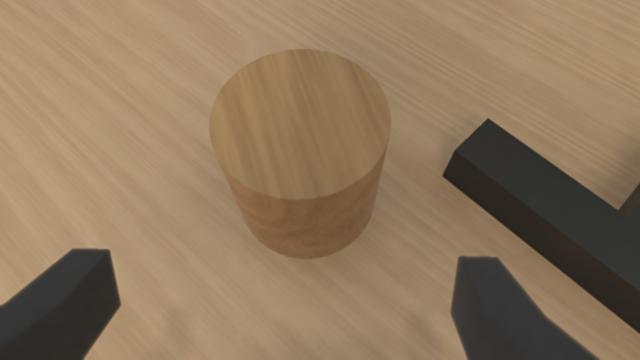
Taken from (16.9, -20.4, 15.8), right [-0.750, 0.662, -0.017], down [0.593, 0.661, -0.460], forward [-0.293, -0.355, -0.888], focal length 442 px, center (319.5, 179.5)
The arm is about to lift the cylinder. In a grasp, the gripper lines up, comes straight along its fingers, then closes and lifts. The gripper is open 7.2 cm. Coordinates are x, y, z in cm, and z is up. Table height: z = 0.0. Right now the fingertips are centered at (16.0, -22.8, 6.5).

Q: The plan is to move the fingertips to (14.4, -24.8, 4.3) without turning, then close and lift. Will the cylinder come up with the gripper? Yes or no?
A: No
